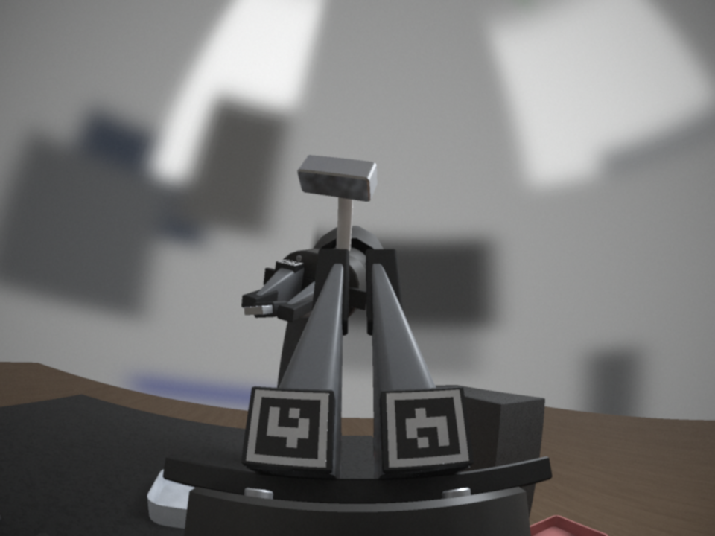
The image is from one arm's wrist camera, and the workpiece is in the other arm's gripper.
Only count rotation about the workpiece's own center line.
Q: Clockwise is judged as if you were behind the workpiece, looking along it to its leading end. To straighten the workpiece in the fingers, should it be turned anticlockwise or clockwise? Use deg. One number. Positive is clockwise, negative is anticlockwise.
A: -17

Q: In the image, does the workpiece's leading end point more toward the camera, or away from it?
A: Toward

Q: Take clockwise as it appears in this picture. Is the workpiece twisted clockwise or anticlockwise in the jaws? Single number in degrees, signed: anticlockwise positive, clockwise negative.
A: 17
